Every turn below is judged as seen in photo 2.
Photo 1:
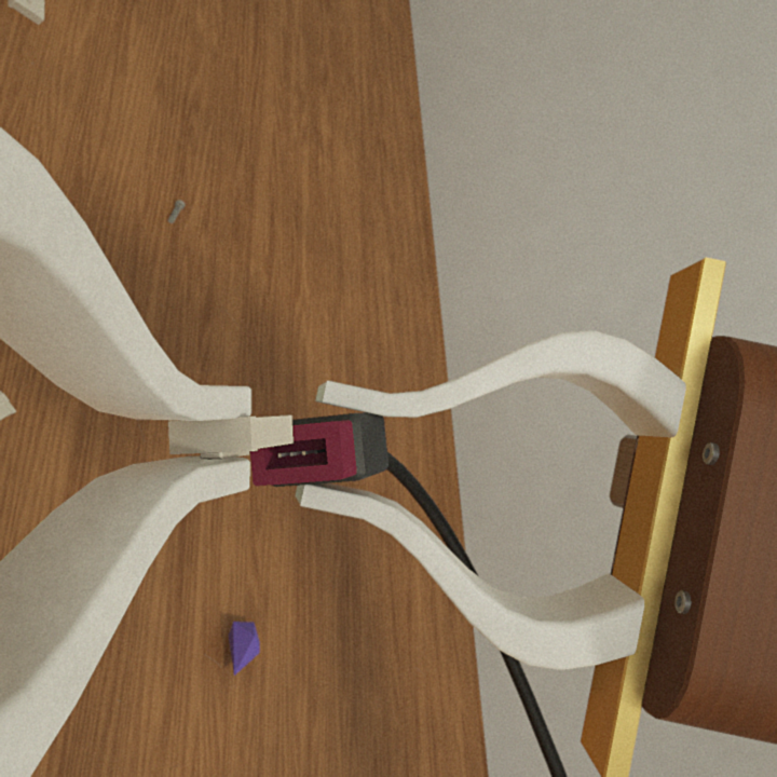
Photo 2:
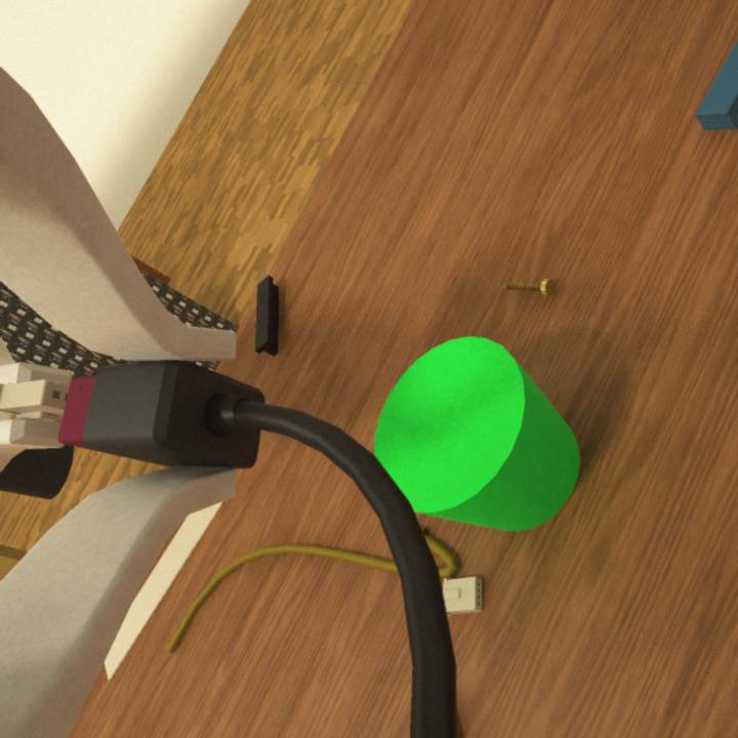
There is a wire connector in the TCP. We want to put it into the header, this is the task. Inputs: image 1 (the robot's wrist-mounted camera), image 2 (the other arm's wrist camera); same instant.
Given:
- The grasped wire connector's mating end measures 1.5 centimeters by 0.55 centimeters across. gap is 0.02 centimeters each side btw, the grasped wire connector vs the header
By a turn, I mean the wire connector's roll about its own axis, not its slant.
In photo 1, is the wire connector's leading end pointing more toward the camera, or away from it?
Away
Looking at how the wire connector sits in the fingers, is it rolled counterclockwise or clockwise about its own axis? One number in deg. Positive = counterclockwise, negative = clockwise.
-4
